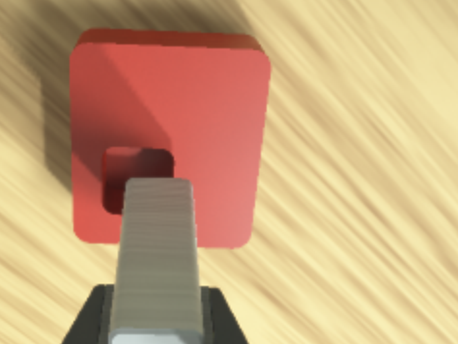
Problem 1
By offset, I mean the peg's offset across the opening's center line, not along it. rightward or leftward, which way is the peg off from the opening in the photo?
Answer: rightward
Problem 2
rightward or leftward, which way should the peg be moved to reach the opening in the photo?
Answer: leftward
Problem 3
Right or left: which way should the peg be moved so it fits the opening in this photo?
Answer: left
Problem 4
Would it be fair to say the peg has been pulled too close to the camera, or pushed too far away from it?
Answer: pushed
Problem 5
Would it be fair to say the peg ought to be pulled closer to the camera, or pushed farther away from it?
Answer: pulled
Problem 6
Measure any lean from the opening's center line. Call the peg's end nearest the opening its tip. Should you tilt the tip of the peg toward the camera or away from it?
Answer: away
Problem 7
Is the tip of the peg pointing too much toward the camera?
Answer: Yes
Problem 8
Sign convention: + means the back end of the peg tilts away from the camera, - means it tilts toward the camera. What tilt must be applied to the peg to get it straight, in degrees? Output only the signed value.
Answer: -3
